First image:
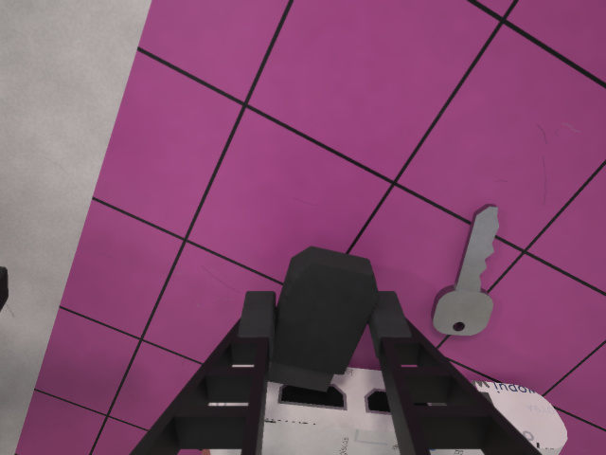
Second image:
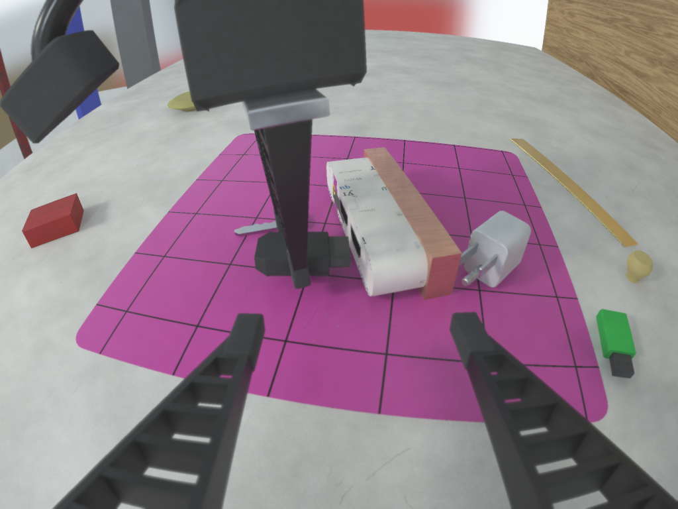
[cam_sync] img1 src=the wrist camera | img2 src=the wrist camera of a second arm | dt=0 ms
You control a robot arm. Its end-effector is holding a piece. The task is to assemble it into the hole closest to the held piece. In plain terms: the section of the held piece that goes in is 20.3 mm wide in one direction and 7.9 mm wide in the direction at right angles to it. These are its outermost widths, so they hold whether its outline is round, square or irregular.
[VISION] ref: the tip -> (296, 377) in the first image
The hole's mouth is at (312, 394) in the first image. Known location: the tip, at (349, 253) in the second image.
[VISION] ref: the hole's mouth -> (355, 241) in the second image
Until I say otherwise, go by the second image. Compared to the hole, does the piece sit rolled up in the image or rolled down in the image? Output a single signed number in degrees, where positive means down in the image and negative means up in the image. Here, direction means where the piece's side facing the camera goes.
-3
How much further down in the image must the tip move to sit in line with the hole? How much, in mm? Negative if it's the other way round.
-5
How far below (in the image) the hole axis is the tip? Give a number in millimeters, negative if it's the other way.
5
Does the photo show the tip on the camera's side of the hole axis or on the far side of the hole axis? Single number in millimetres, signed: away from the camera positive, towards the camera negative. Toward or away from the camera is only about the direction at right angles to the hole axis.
-3
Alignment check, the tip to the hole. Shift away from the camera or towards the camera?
away
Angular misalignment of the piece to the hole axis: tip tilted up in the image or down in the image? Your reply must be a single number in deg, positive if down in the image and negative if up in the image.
9
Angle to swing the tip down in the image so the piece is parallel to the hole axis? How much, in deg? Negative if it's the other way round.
-9
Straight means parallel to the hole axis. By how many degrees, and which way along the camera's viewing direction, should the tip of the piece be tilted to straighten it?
5° away from the camera
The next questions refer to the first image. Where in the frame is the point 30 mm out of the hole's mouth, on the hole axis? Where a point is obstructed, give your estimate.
(323, 324)
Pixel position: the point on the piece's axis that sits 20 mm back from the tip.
(312, 335)
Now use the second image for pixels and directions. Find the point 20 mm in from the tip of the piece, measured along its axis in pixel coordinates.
(311, 253)
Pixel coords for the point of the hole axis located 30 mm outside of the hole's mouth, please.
(300, 250)
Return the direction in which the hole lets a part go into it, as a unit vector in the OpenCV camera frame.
[0.98, -0.15, 0.15]
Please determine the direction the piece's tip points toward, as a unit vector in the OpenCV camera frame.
[1.00, 0.00, 0.06]
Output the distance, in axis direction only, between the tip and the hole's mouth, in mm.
5
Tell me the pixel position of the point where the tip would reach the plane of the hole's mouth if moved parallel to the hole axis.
(358, 251)
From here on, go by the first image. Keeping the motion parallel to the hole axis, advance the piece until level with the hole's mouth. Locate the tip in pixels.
(295, 387)
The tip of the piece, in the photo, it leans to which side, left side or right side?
left
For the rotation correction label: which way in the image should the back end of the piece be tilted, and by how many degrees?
Left, 10°
